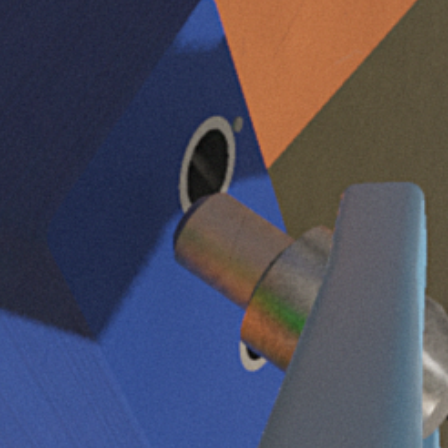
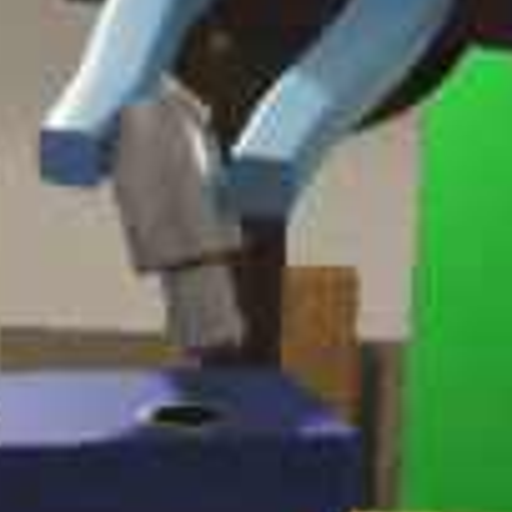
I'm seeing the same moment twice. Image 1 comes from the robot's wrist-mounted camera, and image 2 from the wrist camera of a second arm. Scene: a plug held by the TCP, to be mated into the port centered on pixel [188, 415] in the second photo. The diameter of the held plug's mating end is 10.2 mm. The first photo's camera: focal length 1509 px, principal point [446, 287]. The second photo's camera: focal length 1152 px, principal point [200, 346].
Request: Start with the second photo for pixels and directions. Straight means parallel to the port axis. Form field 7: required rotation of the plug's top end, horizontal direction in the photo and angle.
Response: Right, 16.7°

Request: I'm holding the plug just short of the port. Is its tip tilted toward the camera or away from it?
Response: Toward the camera.

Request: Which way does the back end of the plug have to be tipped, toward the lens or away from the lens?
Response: Toward the lens

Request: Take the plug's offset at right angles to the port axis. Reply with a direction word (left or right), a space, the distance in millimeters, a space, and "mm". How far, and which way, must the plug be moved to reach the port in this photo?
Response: left 3.6 mm

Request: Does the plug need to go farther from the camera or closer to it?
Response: Closer to the camera, by 13.3 mm.

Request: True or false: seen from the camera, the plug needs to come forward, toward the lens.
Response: True

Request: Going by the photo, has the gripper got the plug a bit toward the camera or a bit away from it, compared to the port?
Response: A bit away from the camera, 13.3 mm.
